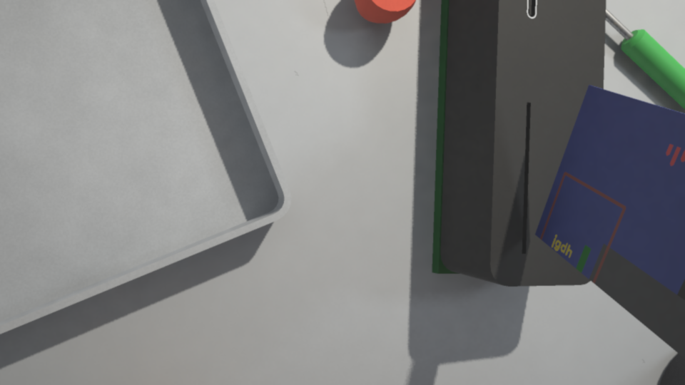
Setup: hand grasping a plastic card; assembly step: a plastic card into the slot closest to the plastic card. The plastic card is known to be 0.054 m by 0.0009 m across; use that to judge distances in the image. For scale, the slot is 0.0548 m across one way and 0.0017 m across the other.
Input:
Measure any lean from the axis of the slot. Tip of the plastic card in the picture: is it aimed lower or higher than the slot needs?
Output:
higher

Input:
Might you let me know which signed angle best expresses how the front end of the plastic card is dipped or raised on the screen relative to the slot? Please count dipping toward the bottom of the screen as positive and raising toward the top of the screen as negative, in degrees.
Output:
-22°

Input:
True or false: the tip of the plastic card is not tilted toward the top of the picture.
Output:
False

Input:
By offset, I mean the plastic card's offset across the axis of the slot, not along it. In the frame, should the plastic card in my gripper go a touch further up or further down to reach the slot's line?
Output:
down

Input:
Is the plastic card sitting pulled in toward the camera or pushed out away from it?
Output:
Pushed out away from the camera, 4.4 mm.

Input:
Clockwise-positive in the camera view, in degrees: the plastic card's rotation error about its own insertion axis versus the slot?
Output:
3°

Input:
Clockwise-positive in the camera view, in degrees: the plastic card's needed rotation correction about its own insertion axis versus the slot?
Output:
-3°

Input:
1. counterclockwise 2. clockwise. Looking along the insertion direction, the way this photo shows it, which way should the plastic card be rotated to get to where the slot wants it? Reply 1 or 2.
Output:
1

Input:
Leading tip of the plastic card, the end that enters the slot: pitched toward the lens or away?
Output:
Away

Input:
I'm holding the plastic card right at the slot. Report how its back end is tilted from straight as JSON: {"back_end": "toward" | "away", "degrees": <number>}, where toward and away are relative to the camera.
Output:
{"back_end": "toward", "degrees": 6}

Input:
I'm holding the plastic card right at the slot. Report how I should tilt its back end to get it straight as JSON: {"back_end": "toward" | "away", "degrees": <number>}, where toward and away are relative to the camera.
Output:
{"back_end": "away", "degrees": 6}
